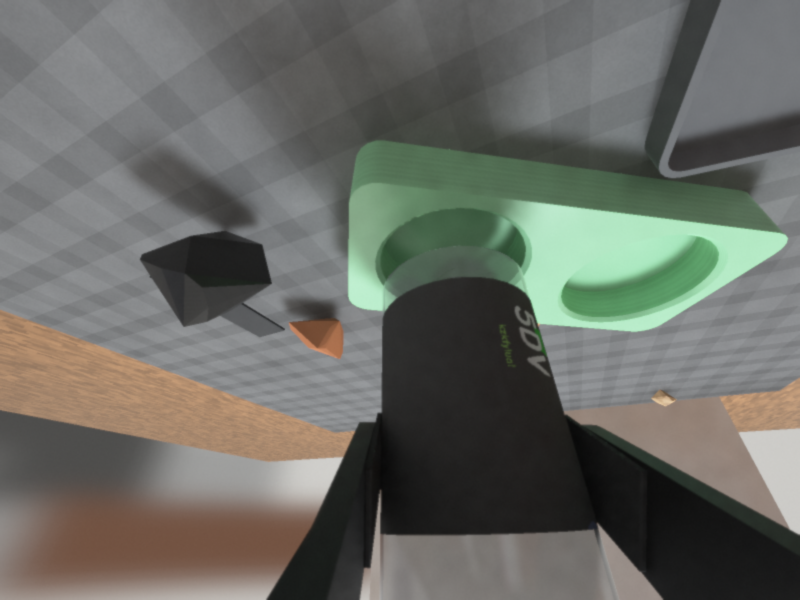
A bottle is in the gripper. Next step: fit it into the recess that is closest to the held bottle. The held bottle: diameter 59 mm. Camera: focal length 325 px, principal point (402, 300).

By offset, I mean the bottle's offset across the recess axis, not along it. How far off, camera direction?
8 mm too far from the camera.

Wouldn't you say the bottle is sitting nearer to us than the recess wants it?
No

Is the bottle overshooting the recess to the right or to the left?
left

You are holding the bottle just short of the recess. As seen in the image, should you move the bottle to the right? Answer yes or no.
Yes

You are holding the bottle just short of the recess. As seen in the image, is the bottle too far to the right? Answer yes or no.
No

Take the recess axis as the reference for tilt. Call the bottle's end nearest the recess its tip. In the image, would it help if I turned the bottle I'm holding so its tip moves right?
Yes
